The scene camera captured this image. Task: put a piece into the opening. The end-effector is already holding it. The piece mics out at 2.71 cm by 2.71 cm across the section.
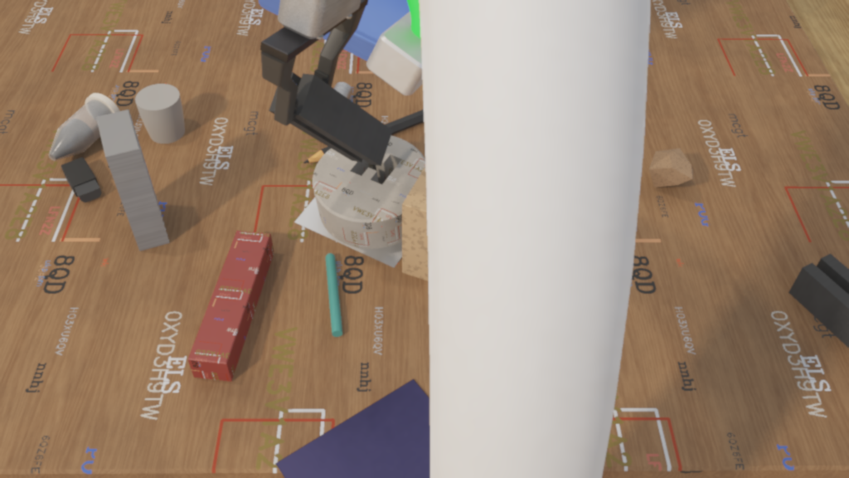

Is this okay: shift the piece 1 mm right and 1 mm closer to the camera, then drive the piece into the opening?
Not yet. Swing the piece's tail end 30° right and 14° farther from the camera, pivoting on its leading end. Turn it 4° clockwise, as seen from its tail end. Then make that move, and slide it straight in.
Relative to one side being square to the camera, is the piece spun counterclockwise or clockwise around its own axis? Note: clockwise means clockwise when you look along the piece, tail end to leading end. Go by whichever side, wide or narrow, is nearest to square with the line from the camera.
counterclockwise
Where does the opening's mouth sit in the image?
(376, 165)
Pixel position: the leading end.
(372, 145)
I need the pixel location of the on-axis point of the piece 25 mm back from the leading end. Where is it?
(352, 132)
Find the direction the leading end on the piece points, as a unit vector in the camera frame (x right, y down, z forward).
[0.50, 0.27, 0.82]
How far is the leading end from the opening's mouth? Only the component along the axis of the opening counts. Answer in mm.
20 mm
